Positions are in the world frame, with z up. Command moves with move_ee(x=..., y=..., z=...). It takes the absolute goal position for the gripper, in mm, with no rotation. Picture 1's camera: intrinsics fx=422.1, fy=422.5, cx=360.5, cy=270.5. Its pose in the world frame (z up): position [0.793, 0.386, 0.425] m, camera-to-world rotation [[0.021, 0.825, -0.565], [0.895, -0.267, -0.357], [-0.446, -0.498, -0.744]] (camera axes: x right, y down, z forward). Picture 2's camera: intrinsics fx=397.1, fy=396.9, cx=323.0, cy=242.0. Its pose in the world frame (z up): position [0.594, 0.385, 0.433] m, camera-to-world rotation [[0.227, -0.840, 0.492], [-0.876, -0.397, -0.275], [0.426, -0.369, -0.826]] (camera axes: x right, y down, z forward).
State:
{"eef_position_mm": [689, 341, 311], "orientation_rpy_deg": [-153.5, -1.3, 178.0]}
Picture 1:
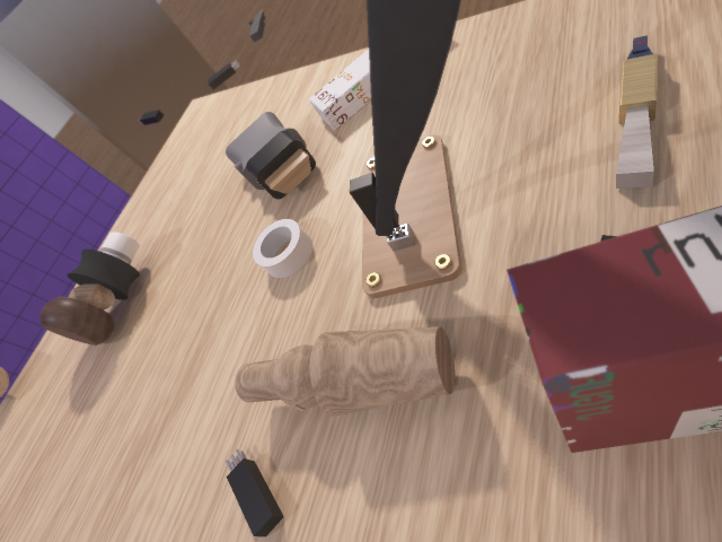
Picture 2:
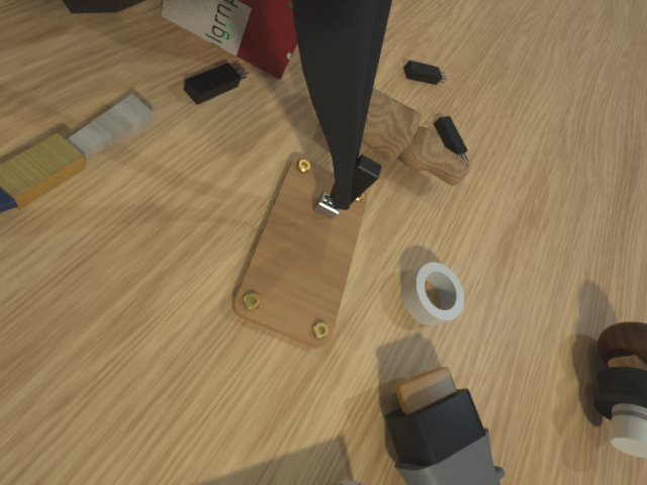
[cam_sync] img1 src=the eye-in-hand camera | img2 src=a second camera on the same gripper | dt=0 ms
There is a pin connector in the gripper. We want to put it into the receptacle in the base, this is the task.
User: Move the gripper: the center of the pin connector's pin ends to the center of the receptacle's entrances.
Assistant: move_ee(x=689, y=342, z=311)
